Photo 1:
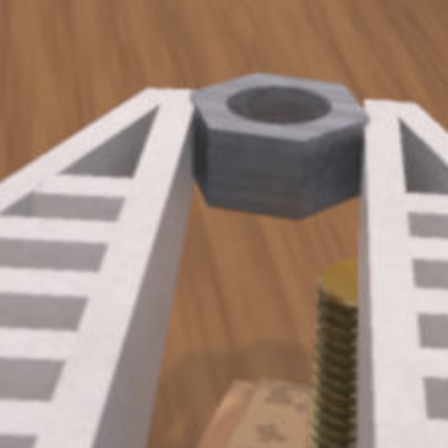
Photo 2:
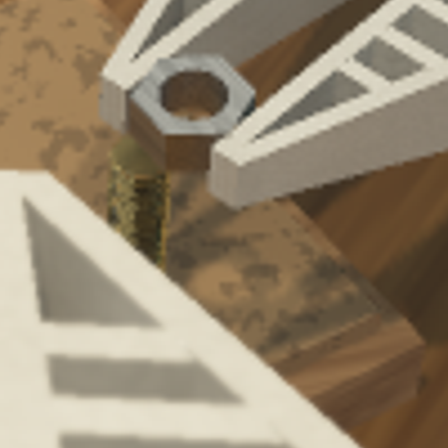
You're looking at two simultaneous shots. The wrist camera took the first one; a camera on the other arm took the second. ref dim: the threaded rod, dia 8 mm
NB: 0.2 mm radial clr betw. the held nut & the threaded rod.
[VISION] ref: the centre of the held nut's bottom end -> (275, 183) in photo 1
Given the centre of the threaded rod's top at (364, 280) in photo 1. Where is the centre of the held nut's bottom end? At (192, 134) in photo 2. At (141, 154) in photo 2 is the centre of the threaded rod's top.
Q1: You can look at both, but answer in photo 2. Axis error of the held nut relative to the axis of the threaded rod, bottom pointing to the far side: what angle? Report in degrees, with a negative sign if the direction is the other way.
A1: 2.3
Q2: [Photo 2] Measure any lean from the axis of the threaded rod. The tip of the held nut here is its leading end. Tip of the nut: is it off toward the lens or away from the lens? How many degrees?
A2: Away from the lens, 2.3°
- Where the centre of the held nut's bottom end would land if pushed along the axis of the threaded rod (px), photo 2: (188, 185)
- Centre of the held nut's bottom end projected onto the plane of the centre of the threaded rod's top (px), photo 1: (271, 276)
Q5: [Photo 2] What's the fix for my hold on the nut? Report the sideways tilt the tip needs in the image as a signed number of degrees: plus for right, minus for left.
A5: -1.8°
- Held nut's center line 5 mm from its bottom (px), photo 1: (278, 125)
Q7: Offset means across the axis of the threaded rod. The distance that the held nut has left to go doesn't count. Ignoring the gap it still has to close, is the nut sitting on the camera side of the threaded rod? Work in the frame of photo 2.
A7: Yes
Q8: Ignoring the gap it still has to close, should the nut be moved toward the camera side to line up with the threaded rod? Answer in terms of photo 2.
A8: No
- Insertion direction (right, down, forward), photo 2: [0.02, 0.72, 0.70]
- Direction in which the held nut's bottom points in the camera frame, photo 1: [-0.06, 0.94, 0.35]
